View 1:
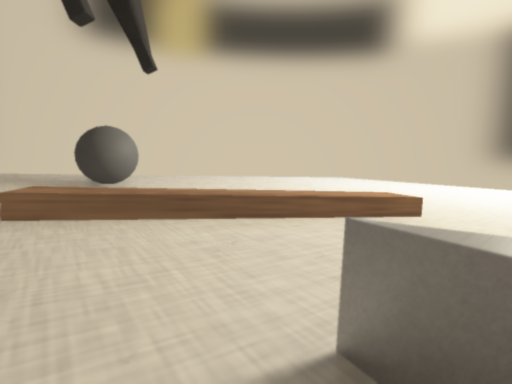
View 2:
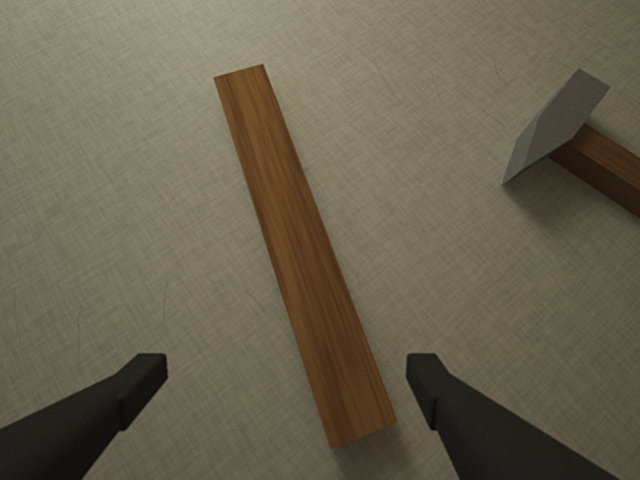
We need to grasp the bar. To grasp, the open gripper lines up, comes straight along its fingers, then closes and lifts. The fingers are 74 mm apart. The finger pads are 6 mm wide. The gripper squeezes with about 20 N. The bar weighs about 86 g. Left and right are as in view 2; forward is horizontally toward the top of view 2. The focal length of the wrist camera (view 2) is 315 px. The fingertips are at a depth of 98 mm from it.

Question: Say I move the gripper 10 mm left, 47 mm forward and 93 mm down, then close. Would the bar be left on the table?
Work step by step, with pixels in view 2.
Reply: Open fingertips: [230, 272] and [346, 272]
Their height above the table: 8 mm
Way in: clear.
The fingers overlap it by 9 mm from their tips.
Width at the pads: 42 mm
Once gripped, the pads press on it about 15° from head-on.
Weight: about 86 g
Center of mass: [291, 225]
The pads can hold that.
Answer: No

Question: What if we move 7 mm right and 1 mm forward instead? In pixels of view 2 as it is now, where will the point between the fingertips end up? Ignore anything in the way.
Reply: [310, 363]

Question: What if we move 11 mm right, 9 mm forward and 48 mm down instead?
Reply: [322, 335]

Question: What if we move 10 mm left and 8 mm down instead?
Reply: [260, 363]

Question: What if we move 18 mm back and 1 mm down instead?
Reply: [285, 429]
